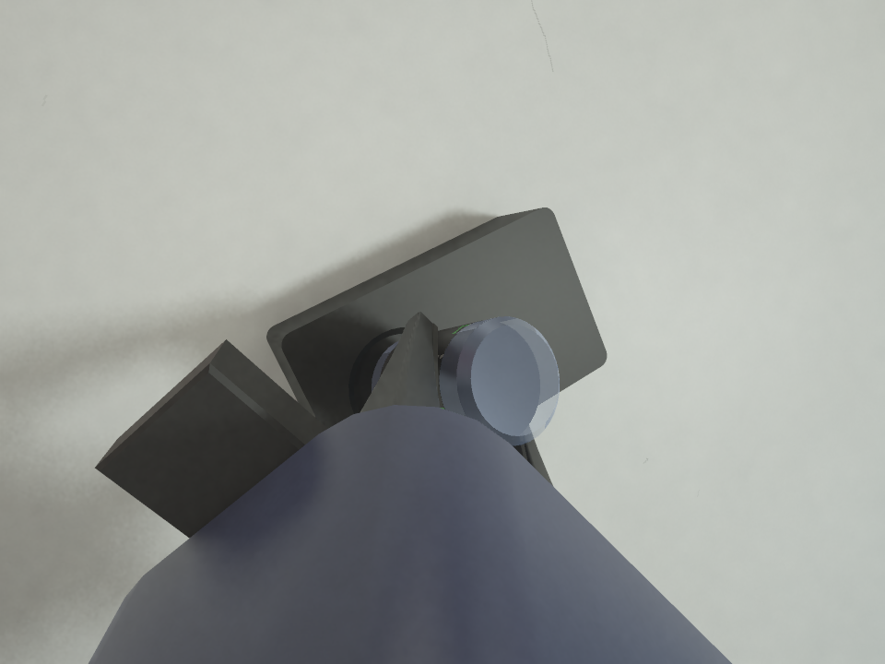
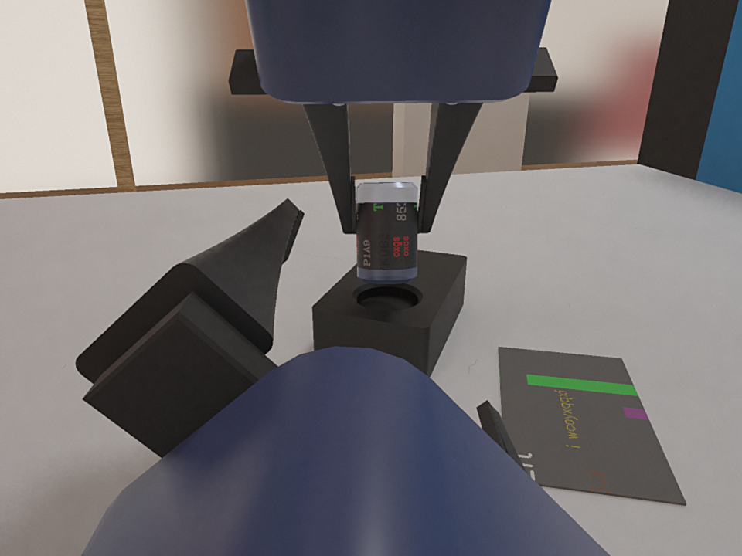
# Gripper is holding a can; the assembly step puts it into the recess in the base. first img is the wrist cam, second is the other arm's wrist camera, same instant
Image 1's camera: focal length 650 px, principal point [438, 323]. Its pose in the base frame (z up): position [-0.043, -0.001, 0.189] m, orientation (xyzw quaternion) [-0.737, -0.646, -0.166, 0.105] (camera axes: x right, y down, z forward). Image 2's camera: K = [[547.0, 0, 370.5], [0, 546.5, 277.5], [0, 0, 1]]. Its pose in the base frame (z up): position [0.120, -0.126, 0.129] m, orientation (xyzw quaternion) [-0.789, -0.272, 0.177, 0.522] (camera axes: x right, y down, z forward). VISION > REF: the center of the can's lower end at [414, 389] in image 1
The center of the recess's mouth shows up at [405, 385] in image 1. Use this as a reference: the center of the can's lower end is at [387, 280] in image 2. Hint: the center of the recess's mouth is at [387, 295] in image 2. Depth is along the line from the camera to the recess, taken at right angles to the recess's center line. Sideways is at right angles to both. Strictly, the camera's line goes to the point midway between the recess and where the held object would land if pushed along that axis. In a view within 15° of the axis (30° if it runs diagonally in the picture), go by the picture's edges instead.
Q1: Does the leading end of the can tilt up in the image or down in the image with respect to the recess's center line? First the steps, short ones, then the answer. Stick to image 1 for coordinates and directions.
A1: Leading end at [414, 389]
30 mm back along its center line: [482, 382]
If it were straight, that would be at [463, 410]
The difference has a component of 33.0 px up in the image
At about 4.66 px/mm, that's 33.0 / 4.66 = 7.1 mm
Its back end leans asin(7.1 / 30) = 14° that way, so its leading end points down in the image
So: Down
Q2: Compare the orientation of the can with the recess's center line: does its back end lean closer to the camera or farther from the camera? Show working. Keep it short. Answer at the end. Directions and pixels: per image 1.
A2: Leading end at [414, 389]
30 mm back along its center line: [482, 382]
If it were straight, that would be at [463, 410]
The difference has a component of 8.5 px farther from the camera
At about 4.15 px/mm, that's 8.5 / 4.15 = 2.0 mm
Its back end leans asin(2.0 / 30) = 4° that way, so its leading end points closer to the camera
So: Farther
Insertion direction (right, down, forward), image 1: [-0.38, -0.06, 0.92]
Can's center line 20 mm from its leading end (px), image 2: [386, 234]
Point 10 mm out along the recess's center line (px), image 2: [387, 274]
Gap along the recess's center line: 7.3 mm
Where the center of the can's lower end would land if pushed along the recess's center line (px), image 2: [386, 295]
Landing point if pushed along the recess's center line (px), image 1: [405, 384]
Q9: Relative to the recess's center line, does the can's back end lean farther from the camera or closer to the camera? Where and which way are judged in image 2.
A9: Farther
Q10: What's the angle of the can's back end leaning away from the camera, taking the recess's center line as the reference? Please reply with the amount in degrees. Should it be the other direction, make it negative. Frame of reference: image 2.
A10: 14
